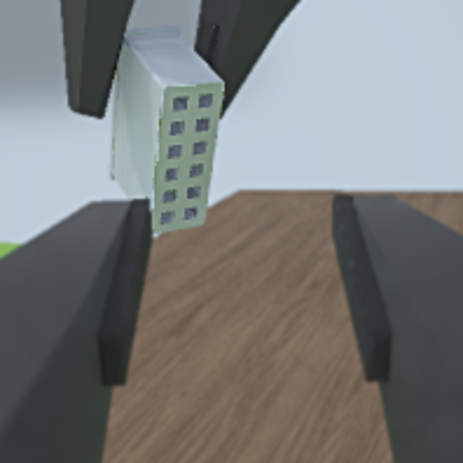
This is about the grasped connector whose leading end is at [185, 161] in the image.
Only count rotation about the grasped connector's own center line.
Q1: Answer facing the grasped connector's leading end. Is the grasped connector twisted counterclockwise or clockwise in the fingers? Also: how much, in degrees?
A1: counterclockwise, 19.9°
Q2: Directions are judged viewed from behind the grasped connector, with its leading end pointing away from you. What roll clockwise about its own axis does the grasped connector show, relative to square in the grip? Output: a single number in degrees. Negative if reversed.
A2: 19.9
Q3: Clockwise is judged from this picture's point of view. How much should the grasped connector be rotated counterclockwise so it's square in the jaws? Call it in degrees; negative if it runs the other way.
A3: -19.9
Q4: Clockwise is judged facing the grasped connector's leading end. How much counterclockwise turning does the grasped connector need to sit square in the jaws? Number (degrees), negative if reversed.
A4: -19.9
